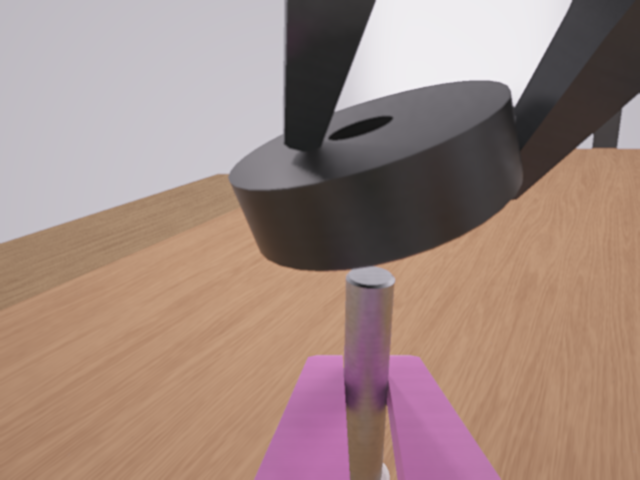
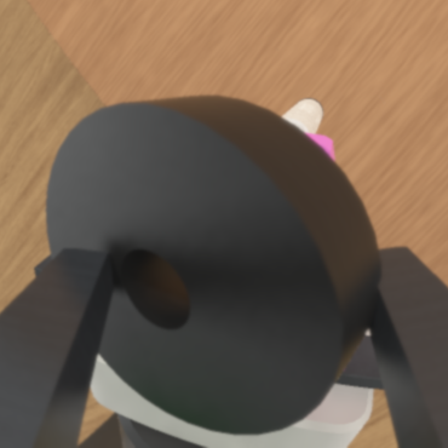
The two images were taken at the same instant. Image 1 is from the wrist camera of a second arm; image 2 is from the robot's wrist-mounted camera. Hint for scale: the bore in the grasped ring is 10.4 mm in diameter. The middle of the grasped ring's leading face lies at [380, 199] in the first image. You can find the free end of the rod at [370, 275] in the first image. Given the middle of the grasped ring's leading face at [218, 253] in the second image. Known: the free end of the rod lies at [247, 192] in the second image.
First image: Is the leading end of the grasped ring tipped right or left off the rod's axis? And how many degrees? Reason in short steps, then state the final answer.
Leading end at [380, 199]
10 mm back along its center line: [364, 141]
If it were straight, that would be at [383, 137]
The difference has a component of 19.3 px left
At about 6.44 px/mm, that's 19.3 / 6.44 = 3.0 mm
Its tail end leans asin(3.0 / 10) = 17° that way, so its leading end points right
Answer: 17° right

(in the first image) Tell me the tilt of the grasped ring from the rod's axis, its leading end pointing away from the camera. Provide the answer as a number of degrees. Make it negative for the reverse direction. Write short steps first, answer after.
If it were straight, the grasped ring would be seen about 75° from end-on
It's seen about 69° from end-on
Its tail end leans 75 - 69 = 6° toward the camera, so its leading end points away from the camera
Answer: 6

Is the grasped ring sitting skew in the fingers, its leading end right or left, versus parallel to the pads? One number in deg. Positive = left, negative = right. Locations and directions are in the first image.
-34

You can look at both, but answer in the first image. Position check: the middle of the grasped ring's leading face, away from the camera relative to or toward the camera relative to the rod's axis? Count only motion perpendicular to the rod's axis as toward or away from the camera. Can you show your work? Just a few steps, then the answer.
The first image: leading end at [380, 199], rod at [370, 275]
The second image: leading end at [218, 253], rod at [247, 192]
Let g be the gap along the axis, d the offset away from the first image's camera, and s the offset to the right in the first image
s ≈ 1.2 mm
In the first image it looks 12.5 mm out along the axis: 0.91 g + 0.42 d = 12.5
In the second image it looks 8.9 mm out along the axis: 0.37 g - 0.89 d - 0.28 s = 8.9
Solving: g = 15.5 mm, d = -3.9 mm
Answer: toward
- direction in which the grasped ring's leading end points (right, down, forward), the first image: [0.31, 0.86, 0.41]
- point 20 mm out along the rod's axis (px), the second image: [208, 239]
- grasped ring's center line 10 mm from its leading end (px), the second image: [167, 283]
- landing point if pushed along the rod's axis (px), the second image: [246, 215]
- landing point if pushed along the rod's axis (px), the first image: [376, 284]
